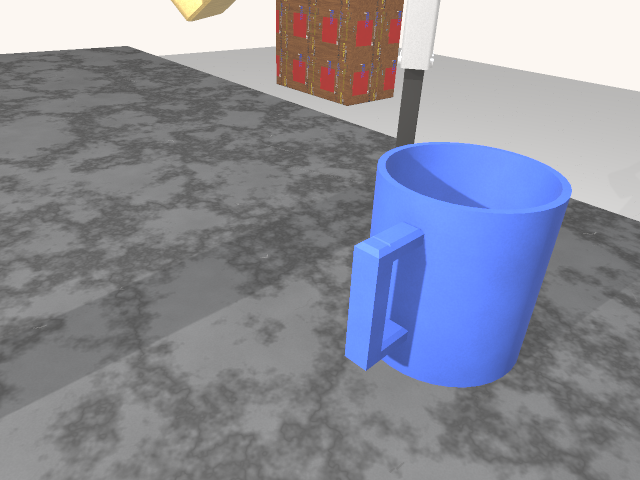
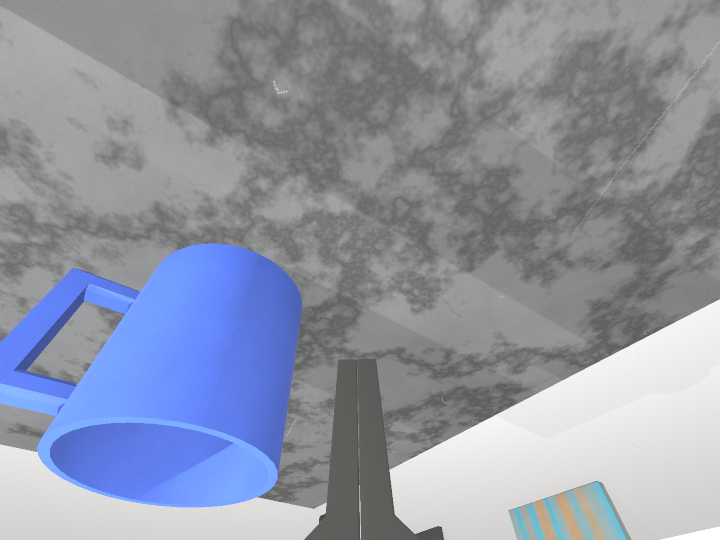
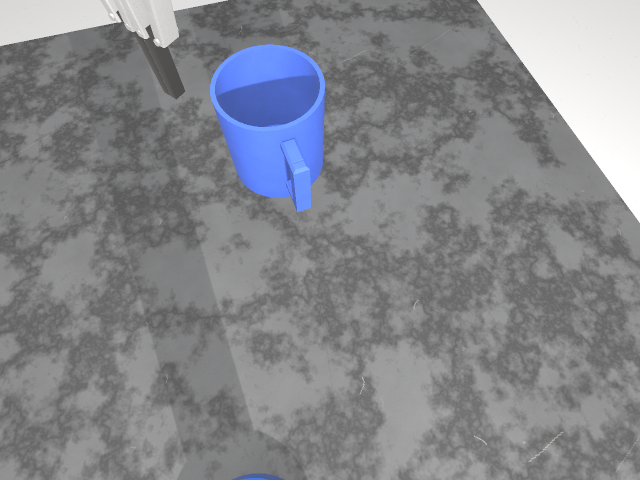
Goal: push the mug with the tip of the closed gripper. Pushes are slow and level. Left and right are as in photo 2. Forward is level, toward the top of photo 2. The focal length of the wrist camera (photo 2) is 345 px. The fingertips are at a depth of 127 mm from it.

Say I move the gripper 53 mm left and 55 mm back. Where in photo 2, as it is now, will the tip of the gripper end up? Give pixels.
(243, 438)

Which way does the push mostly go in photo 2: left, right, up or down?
left

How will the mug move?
It slides, and turns clockwise by about 35° (seen from above).

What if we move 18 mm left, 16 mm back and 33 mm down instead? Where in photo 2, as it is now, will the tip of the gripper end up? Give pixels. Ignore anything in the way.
(318, 328)

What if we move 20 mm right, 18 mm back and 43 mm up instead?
(426, 522)

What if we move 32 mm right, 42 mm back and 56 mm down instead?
(411, 325)

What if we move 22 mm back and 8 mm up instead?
(357, 417)

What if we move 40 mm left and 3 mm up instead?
(246, 376)

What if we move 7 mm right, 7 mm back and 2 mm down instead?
(375, 371)
